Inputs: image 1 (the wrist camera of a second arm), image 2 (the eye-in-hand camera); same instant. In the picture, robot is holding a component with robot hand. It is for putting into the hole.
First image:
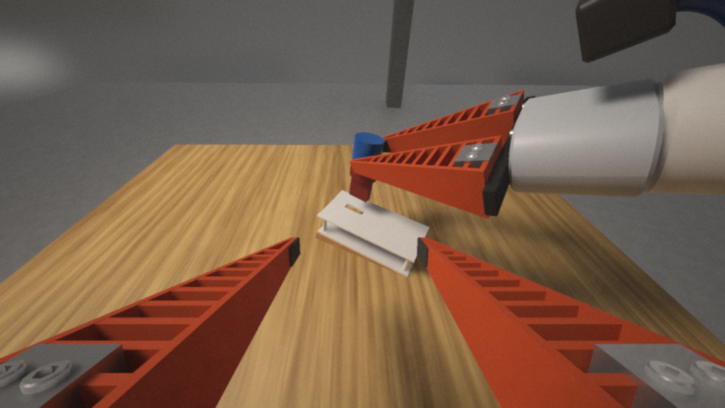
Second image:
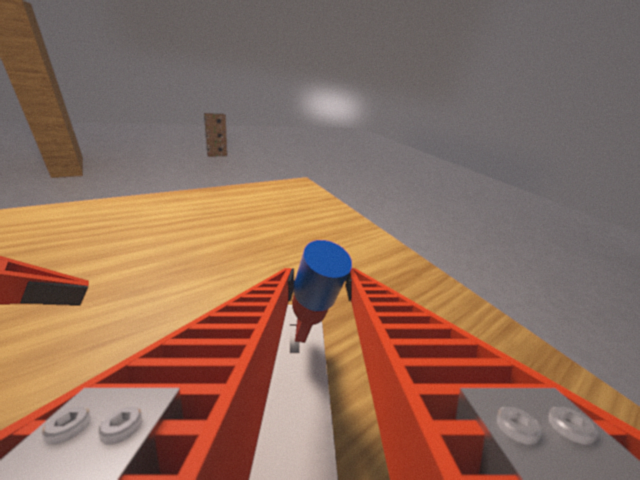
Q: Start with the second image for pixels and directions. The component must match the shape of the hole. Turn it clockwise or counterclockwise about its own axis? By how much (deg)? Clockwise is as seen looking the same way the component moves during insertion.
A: Counterclockwise, 6°
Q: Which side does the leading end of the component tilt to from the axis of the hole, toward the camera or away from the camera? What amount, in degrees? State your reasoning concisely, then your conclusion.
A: Leading end at (300, 327)
50 mm back along its center line: (320, 275)
If it were straight, that would be at (311, 275)
The difference has a component of 1.4 px away from the camera
At about 1.35 px/mm, that's 1.4 / 1.35 = 1.0 mm
Its tail end leans asin(1.0 / 50) = 1° that way, so its leading end points toward the camera
=> Toward, 1°
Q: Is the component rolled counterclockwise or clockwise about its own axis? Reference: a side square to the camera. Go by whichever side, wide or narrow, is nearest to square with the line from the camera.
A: Counterclockwise
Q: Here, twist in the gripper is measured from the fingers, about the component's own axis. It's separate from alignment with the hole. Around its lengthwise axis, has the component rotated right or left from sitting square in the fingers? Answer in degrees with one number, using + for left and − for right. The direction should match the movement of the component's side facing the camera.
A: 1
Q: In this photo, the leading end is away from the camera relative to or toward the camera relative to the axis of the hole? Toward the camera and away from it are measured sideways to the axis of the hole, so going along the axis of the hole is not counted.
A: Toward
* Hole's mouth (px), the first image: (354, 209)
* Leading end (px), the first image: (359, 197)
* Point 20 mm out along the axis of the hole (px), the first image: (356, 194)
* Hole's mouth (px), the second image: (294, 338)
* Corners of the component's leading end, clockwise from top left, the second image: (297, 313), (306, 315), (304, 343), (294, 341)
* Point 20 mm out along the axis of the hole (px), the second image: (297, 321)
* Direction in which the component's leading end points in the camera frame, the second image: [-0.26, 0.76, 0.60]
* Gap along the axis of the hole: 16.6 mm
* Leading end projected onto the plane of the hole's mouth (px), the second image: (298, 341)
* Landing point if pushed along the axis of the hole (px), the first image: (357, 208)
